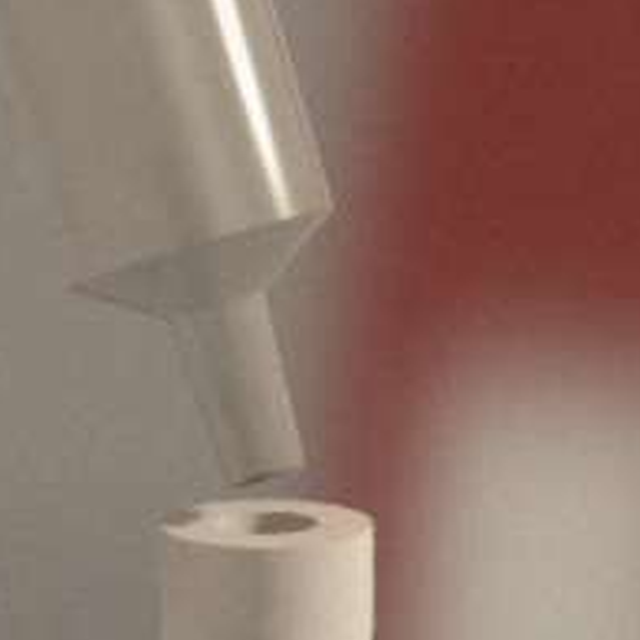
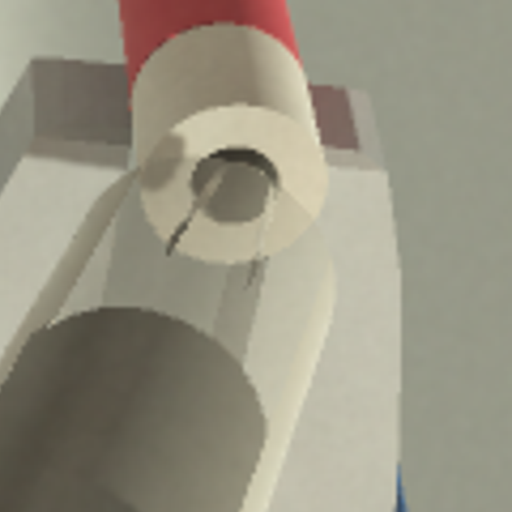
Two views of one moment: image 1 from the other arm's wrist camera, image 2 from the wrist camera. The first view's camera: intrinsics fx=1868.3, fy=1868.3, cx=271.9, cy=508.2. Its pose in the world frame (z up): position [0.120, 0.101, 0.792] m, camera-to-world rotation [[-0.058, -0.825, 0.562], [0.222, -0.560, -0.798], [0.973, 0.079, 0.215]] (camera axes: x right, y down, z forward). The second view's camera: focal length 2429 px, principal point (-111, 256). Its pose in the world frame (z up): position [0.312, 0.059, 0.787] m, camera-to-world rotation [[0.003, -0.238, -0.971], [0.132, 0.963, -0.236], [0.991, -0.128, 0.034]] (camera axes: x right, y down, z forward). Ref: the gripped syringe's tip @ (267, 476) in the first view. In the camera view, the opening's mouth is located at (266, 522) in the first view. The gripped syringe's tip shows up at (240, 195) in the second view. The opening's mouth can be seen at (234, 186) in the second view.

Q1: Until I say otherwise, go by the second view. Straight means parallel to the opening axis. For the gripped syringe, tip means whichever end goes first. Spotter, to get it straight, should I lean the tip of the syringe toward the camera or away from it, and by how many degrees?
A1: Toward the camera, 12°

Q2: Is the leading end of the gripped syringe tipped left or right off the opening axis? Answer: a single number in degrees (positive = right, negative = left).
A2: 14

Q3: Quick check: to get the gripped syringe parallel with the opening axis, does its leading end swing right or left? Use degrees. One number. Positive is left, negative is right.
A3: 14

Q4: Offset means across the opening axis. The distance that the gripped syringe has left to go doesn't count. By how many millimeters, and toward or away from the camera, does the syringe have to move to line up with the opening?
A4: 1 mm away from the camera.
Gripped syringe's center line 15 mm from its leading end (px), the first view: (181, 194)
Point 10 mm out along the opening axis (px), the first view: (266, 328)
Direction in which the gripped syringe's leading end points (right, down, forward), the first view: [0.29, 0.95, 0.10]
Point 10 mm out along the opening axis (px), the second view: (251, 279)
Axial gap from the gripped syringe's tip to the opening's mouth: 2 mm
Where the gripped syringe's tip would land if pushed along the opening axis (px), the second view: (237, 175)
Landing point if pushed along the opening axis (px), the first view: (267, 519)
